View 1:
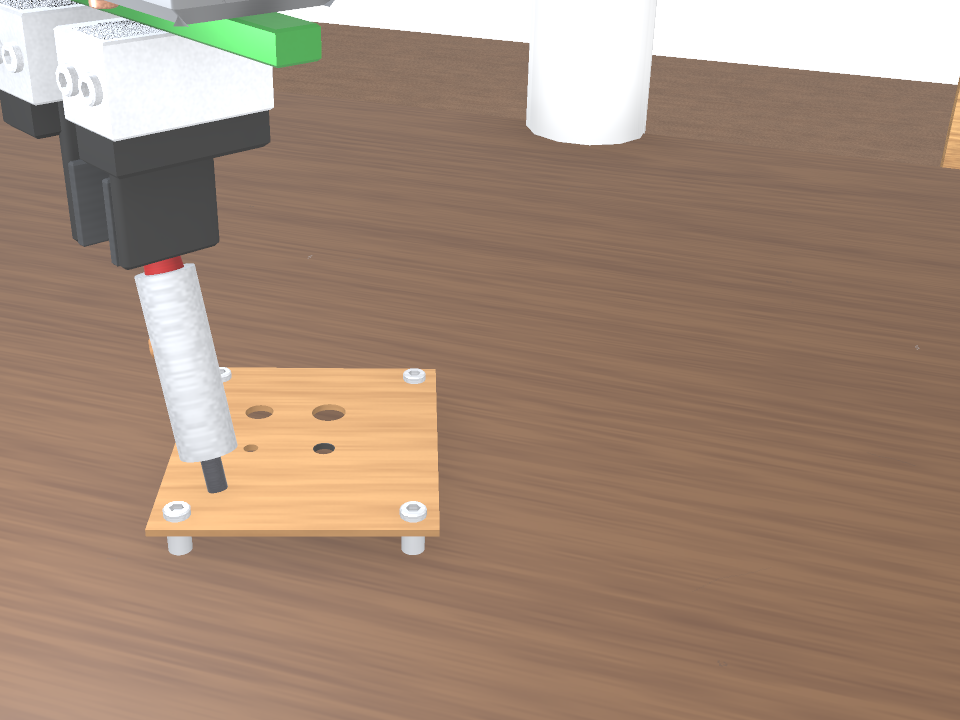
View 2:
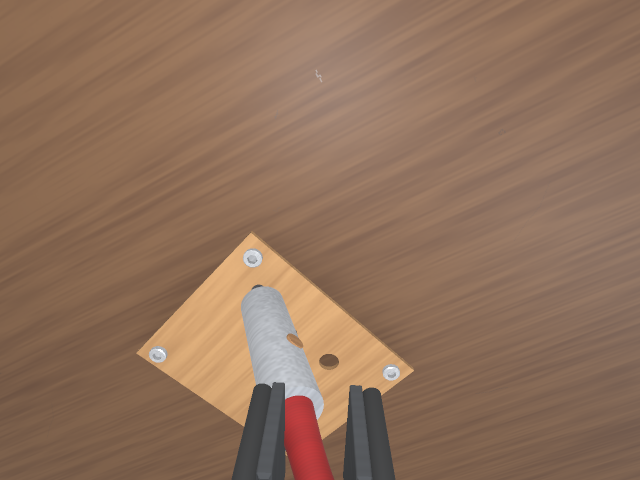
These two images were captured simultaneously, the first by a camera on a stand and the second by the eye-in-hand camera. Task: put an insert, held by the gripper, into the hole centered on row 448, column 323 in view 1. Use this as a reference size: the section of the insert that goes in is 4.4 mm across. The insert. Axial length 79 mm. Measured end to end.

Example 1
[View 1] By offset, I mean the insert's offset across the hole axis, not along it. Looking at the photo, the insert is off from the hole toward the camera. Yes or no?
Yes
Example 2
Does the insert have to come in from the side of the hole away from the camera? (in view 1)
No
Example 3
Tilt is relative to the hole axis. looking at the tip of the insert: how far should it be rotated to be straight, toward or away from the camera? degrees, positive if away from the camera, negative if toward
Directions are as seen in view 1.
+15°
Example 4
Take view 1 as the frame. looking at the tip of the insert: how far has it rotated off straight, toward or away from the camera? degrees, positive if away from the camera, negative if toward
-15°
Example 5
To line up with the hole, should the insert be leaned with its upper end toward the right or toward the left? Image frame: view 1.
Its upper end should be leaned toward the right.
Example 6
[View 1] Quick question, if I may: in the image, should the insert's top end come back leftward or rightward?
It should come back 9° rightward.
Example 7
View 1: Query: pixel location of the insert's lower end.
(218, 489)
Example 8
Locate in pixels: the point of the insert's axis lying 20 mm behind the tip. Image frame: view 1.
(196, 401)
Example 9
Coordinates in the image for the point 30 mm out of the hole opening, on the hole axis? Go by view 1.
(320, 330)
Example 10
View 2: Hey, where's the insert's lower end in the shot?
(258, 290)
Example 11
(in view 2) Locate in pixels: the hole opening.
(259, 362)
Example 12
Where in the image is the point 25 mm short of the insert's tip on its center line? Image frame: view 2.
(272, 339)
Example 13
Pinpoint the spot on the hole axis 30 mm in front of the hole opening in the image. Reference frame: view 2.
(240, 438)
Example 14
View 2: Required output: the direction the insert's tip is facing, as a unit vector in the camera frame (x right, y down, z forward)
[-0.29, -0.38, 0.88]
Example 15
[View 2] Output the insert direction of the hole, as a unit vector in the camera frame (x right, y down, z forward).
[0.02, -0.37, 0.93]
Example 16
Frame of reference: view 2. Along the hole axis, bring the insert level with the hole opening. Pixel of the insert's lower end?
(258, 289)
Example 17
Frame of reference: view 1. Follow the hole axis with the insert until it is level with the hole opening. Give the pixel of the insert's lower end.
(218, 492)
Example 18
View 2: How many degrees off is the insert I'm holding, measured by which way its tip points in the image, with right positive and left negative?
-17°
